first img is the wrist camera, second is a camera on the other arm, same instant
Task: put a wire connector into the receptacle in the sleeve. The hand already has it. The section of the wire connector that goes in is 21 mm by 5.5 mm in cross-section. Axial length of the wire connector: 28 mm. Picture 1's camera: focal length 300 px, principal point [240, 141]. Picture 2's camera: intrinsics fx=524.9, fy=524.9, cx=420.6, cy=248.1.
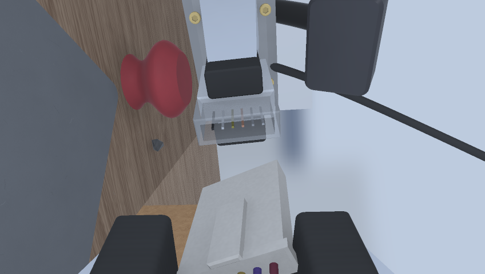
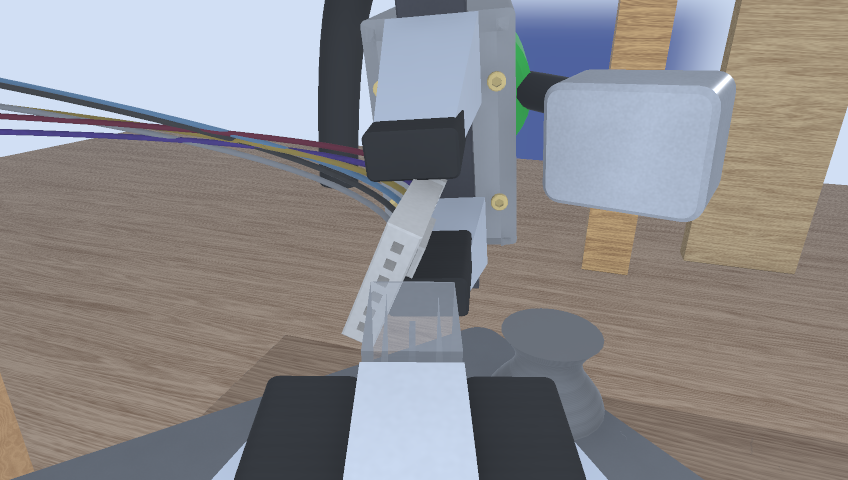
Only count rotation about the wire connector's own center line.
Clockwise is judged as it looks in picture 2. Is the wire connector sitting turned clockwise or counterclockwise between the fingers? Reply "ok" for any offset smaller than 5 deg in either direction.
Clockwise
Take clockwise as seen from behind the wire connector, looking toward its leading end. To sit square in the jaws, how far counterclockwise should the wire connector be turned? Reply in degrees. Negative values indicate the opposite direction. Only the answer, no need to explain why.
-27
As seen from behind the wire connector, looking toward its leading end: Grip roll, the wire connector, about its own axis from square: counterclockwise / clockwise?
Counterclockwise
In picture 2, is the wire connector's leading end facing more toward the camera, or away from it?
Toward
